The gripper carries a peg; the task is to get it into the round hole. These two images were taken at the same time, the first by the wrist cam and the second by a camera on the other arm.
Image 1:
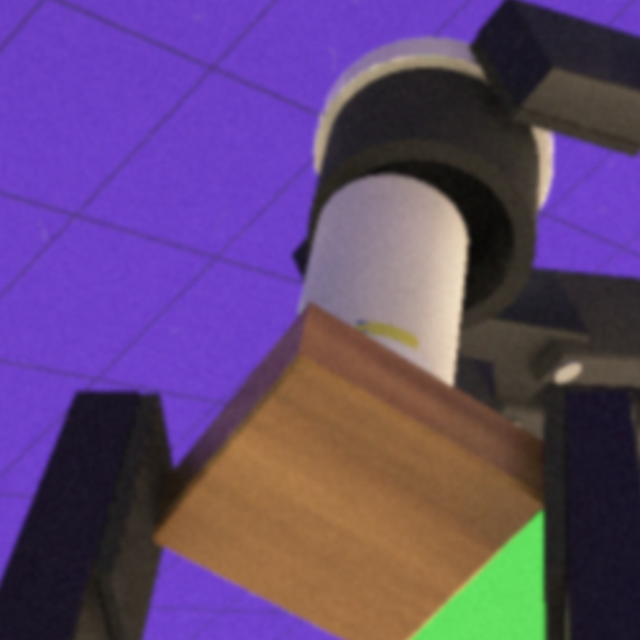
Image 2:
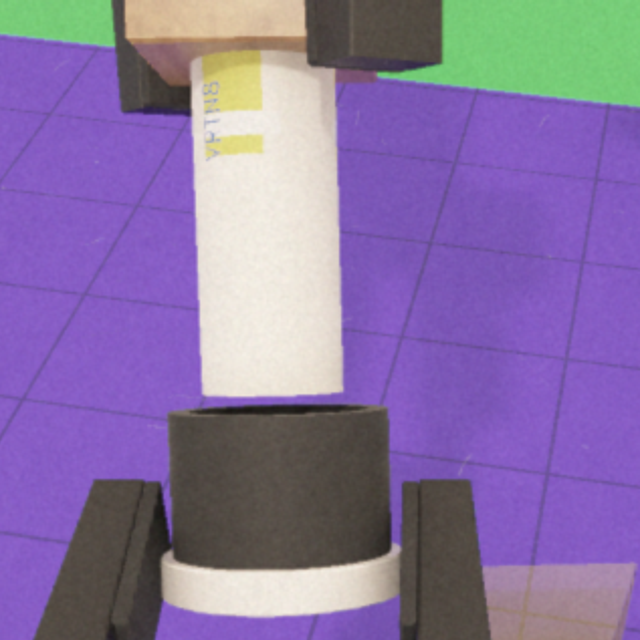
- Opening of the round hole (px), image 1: (422, 241)
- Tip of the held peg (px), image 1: (391, 240)
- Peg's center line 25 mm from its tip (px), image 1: (371, 363)
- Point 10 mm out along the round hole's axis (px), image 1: (415, 287)
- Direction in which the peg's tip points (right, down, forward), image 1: [0.03, -0.63, 0.78]
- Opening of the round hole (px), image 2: (278, 409)
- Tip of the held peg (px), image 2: (273, 392)
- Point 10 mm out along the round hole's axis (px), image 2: (276, 332)
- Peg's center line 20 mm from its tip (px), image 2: (268, 239)
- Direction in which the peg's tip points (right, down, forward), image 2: [0.02, 0.99, 0.11]
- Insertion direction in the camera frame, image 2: [0.02, 0.99, 0.11]
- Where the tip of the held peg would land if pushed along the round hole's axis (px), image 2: (273, 408)
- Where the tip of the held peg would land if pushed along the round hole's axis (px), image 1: (393, 231)
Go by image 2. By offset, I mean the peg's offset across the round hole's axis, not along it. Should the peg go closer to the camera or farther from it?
Closer
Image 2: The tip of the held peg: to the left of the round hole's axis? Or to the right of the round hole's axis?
Left
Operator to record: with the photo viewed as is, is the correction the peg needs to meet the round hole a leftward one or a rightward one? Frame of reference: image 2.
Rightward
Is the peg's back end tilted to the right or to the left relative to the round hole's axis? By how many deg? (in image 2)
0°
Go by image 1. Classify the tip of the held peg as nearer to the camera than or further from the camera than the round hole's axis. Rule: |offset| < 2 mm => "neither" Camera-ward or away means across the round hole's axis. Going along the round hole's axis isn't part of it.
neither
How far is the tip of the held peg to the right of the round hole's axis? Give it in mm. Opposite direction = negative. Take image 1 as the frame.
-3.7
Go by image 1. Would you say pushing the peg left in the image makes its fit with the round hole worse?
Yes
